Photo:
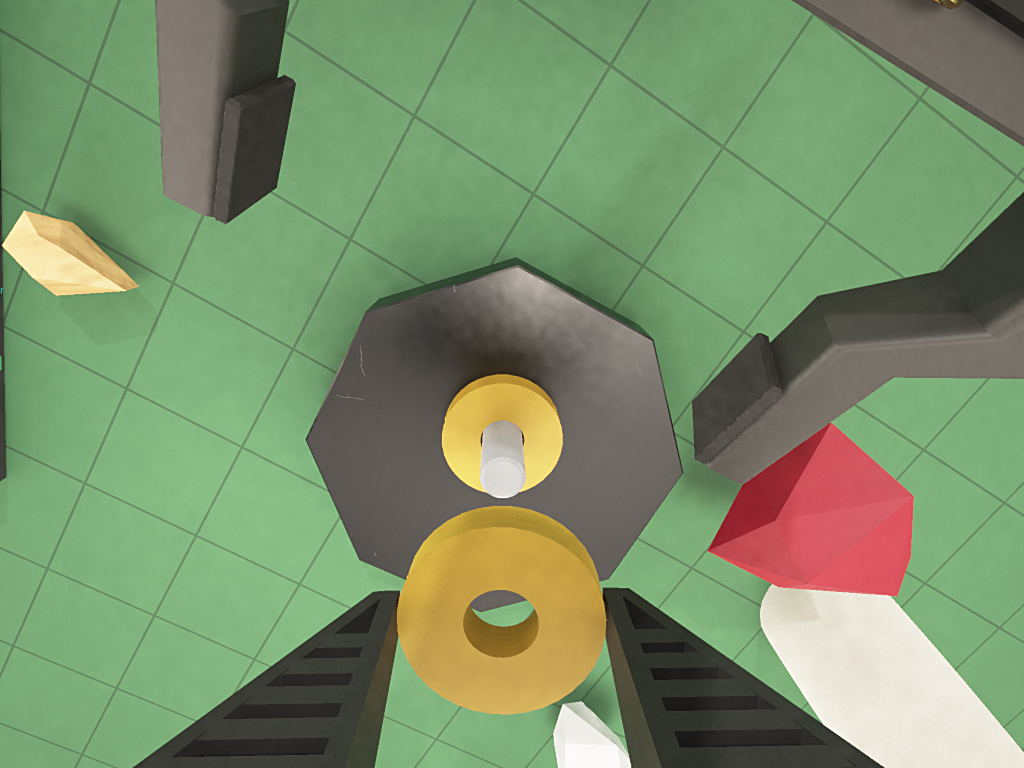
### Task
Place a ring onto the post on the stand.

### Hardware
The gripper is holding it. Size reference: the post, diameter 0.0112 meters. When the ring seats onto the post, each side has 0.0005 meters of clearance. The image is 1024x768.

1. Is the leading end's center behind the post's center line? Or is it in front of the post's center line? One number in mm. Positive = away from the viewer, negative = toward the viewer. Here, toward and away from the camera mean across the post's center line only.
0.4

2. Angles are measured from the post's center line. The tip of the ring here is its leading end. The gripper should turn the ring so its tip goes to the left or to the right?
So the tip goes to the left.

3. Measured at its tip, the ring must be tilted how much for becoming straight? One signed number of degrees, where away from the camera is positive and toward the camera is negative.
-6°

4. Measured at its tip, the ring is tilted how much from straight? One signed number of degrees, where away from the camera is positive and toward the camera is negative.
+6°
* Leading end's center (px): (503, 595)
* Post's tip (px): (503, 479)
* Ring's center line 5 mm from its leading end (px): (501, 611)
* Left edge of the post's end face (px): (483, 479)
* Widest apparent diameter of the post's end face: 38 px
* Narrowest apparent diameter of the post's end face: 34 px
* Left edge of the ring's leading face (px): (407, 594)
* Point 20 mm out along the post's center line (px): (503, 523)
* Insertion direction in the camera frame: [-0.02, -0.32, 0.95]
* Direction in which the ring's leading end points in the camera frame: [0.03, -0.21, 0.98]

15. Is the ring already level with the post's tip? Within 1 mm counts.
No
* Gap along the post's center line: 42.6 mm
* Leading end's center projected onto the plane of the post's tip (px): (501, 481)
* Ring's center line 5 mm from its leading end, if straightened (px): (503, 614)
